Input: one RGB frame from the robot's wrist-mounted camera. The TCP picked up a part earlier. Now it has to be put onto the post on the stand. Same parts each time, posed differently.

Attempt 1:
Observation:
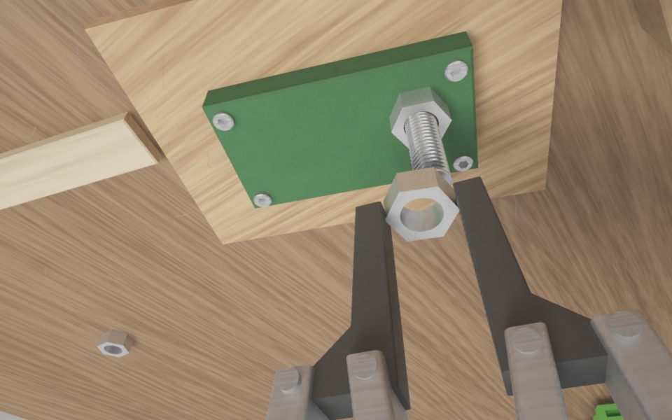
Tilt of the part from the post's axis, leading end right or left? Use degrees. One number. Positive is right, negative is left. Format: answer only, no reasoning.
0

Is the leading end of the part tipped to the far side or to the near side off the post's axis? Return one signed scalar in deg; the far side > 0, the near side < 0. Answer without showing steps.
7

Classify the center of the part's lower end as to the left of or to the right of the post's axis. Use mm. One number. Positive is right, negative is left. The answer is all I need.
-4.5
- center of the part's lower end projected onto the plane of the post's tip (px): (416, 184)

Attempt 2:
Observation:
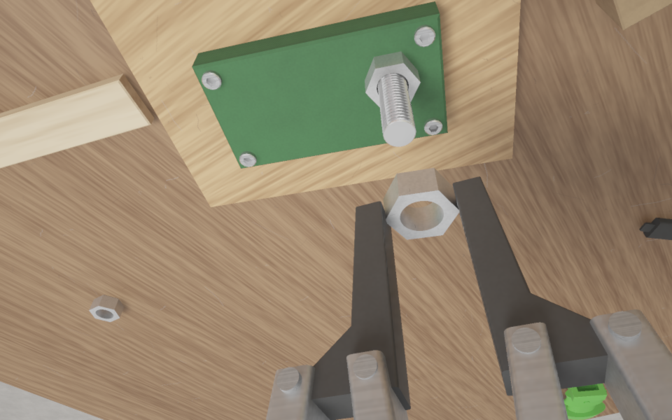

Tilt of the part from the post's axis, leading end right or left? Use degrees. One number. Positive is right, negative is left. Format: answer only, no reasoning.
1

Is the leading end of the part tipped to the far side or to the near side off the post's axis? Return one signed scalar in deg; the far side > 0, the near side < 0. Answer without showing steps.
0

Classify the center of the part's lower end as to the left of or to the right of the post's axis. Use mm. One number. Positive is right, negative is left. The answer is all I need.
2.5
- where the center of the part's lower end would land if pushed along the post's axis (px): (409, 138)

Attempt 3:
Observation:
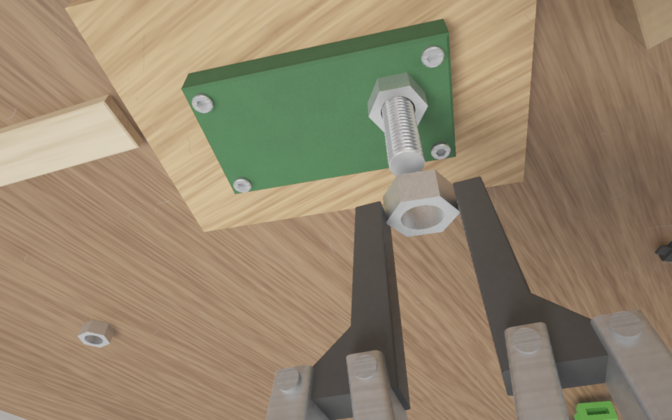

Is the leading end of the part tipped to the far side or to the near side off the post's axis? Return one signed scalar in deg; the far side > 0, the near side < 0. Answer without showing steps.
-11

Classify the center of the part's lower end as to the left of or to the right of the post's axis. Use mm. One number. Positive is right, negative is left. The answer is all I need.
1.7
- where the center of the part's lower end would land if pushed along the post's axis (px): (414, 169)
